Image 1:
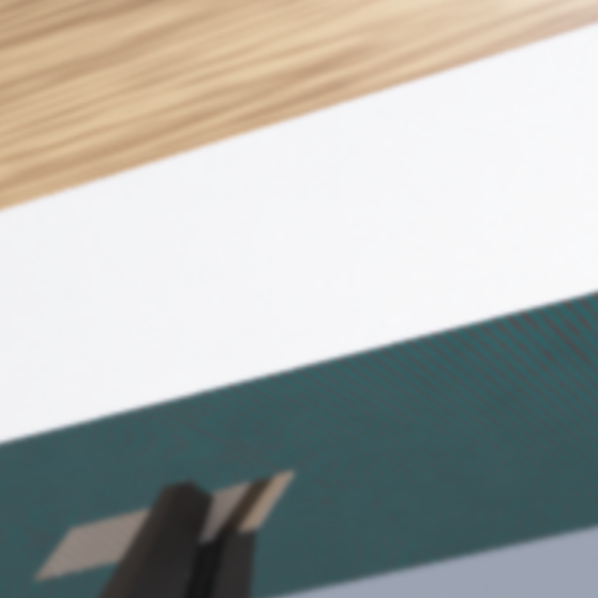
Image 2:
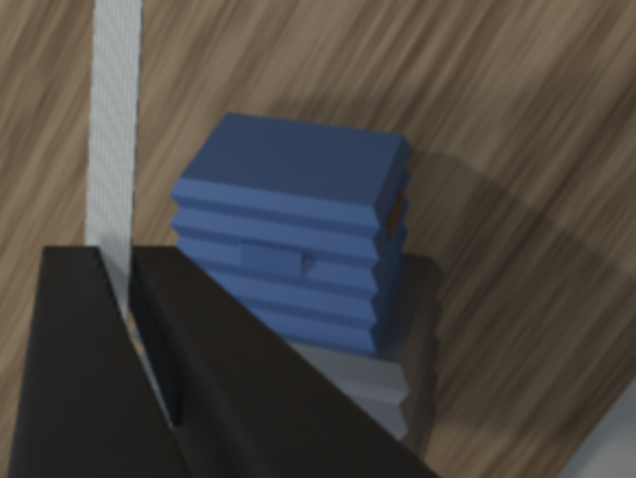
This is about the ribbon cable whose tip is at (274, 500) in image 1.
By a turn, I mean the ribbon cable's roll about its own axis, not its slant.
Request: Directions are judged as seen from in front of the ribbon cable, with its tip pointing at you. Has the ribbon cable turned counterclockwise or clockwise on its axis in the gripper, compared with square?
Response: clockwise
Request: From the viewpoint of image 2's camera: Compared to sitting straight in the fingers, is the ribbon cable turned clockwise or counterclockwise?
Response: counterclockwise
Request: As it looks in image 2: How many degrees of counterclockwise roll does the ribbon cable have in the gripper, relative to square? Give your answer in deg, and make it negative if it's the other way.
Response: 16
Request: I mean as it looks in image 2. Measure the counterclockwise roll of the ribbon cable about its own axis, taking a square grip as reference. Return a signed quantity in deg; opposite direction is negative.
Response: 16
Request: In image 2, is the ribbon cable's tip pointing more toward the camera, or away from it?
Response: away
